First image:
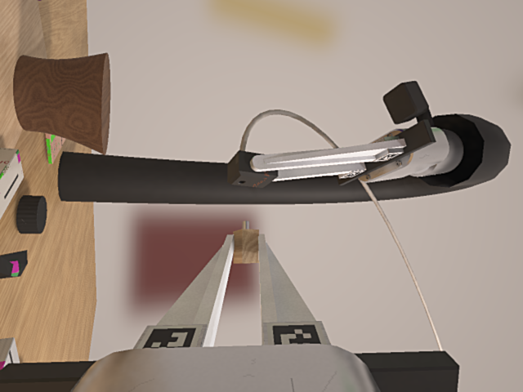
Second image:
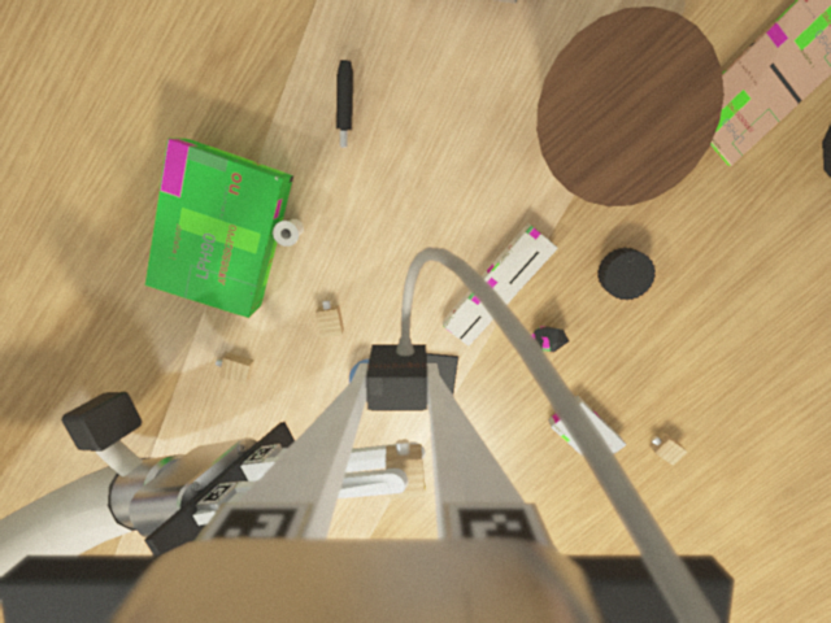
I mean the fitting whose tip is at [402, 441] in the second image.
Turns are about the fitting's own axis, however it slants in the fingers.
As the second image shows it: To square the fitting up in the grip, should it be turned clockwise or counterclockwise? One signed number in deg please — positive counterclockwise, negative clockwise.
-24
